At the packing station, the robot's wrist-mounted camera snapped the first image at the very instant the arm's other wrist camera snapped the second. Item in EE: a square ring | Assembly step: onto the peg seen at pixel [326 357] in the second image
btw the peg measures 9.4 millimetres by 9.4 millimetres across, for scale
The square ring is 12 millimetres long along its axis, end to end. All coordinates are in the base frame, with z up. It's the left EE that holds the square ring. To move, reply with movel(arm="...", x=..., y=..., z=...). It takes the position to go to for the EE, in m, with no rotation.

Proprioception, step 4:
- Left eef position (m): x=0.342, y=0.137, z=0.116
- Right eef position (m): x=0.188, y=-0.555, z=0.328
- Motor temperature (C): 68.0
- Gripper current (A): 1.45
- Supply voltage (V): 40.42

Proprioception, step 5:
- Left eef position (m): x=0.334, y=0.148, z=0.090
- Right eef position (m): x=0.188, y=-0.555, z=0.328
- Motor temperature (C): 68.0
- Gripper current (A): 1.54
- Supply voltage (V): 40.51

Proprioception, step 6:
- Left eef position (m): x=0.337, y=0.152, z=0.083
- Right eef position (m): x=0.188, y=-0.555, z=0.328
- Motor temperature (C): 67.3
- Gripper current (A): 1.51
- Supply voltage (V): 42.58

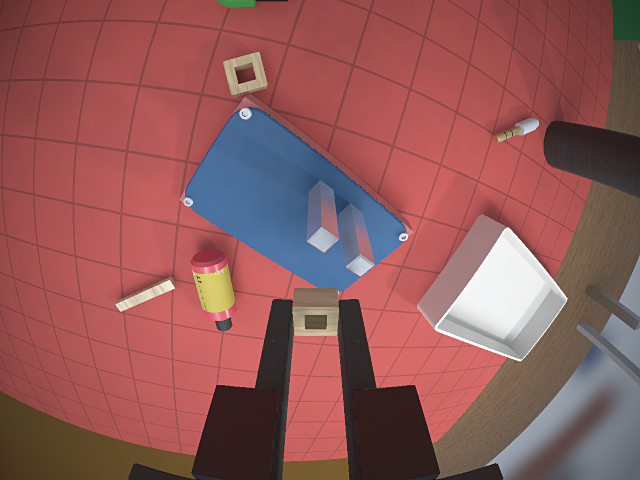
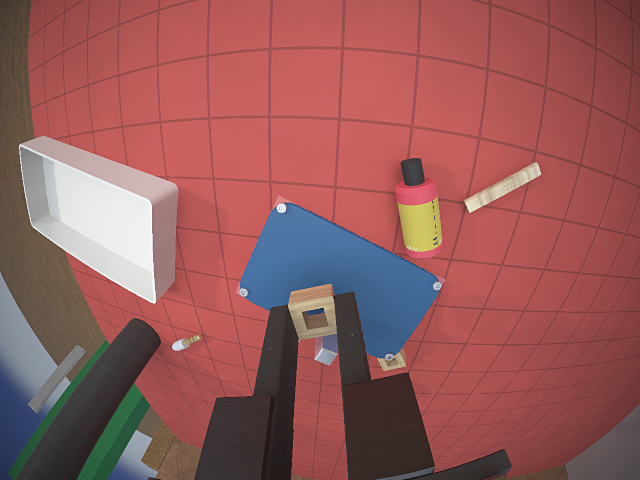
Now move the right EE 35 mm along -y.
movel(arm="right", x=0.188, y=-0.590, z=0.328)

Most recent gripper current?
1.51 A
